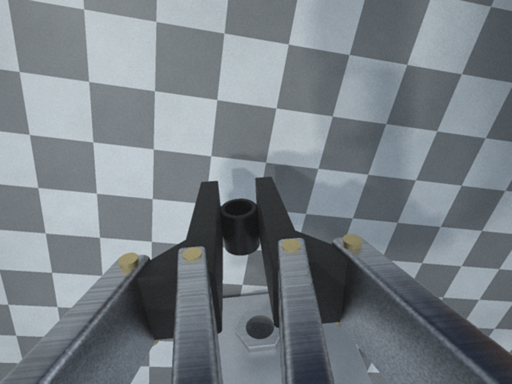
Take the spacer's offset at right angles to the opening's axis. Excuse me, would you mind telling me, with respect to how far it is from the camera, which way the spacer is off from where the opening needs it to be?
Too near the camera
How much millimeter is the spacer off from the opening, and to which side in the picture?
5 mm to the left
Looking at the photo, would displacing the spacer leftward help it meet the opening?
No
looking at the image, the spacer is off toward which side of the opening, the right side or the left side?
the left side
